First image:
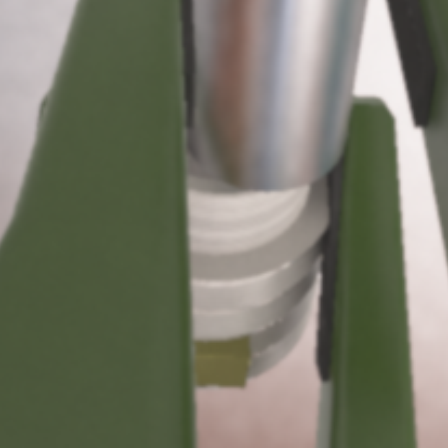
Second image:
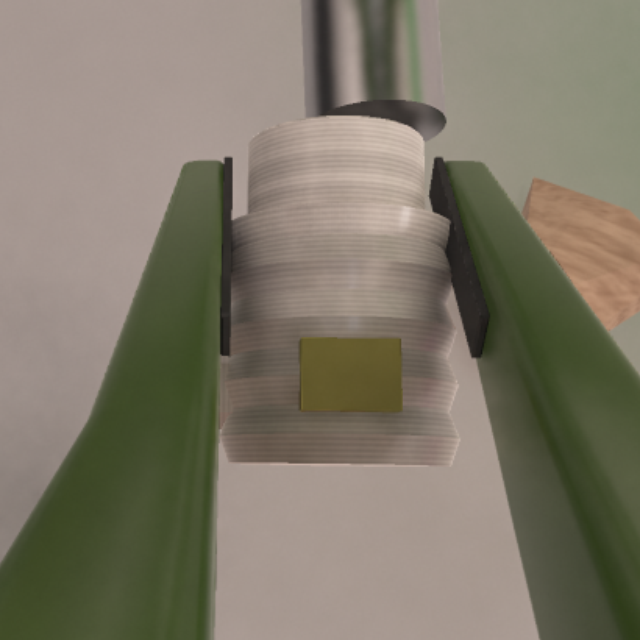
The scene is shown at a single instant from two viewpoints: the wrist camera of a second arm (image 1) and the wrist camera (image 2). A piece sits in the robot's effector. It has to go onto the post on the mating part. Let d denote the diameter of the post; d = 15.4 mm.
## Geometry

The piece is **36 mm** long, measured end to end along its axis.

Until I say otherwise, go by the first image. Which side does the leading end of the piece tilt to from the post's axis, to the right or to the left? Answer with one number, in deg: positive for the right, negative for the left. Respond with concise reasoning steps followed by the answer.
Leading end at (218, 111)
30 mm back along its center line: (202, 270)
If it were straight, that would be at (209, 284)
The difference has a component of 8.3 px to the left
At about 8.92 px/mm, that's 8.3 / 8.92 = 0.9 mm
Its back end leans asin(0.9 / 30) = 2° that way, so its leading end points to the right
=> 2
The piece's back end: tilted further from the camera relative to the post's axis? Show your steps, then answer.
Leading end at (218, 111)
30 mm back along its center line: (202, 270)
If it were straight, that would be at (209, 284)
The difference has a component of 12.7 px further from the camera
At about 7.41 px/mm, that's 12.7 / 7.41 = 1.7 mm
Its back end leans asin(1.7 / 30) = 3° that way, so its leading end points nearer to the camera
=> yes
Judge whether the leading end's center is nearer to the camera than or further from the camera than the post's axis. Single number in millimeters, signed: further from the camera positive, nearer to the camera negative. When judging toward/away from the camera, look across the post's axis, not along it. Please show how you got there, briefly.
The first image: leading end at (218, 111), post at (264, 127)
The second image: leading end at (334, 144), post at (375, 128)
Let g be the gap along the axis, d the offset away from the first image's camera, and s the offset to the right in the first image
s ≈ -4.4 mm
In the first image it looks -1.1 mm out along the axis: 0.64 g - 0.76 d - 0.02 s = -1.1
In the second image it looks 1.4 mm out along the axis: 0.93 g + 0.38 d + 0.03 s = 1.4
Solving: g = 0.8 mm, d = 2.2 mm
=> 2.2
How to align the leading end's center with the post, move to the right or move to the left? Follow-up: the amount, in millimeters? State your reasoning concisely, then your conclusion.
Leading end at (218, 111), post at (264, 127)
Gap along the axis ≈ 0.8 mm
Pushed straight on, it lands at (218, 106)
Its miss has a component of 46.8 px to the left
Scale that way ≈ 10.56 px/mm
Offset = 46.8 / 10.56 = 4.4 mm
=> 4.4 mm right
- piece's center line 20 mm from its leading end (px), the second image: (336, 318)
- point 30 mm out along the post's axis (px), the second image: (389, 396)
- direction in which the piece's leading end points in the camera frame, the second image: [0.02, -0.99, 0.17]
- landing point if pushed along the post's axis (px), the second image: (334, 138)
